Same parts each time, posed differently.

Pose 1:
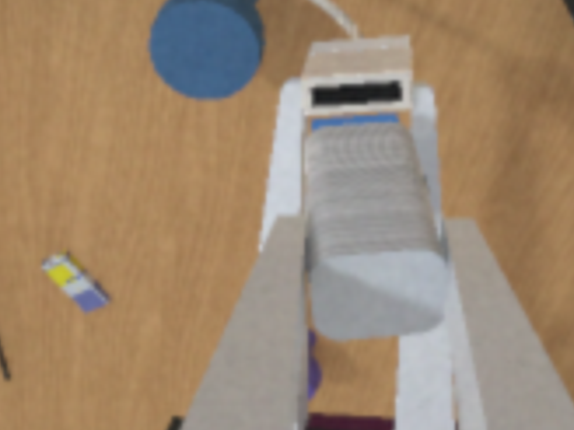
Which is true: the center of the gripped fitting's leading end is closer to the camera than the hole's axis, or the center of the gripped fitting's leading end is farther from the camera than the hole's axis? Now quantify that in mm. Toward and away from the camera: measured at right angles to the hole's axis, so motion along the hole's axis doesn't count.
3 mm farther
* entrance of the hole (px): (356, 94)
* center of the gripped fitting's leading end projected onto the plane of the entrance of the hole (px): (357, 104)

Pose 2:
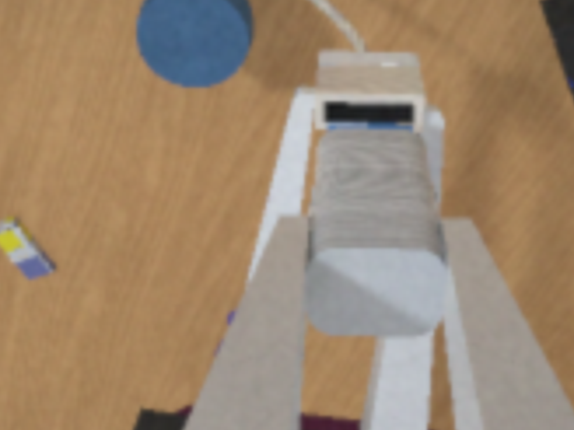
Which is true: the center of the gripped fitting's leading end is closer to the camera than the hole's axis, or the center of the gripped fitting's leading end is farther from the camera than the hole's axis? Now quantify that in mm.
0 mm
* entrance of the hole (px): (369, 113)
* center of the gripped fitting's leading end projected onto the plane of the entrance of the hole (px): (369, 113)
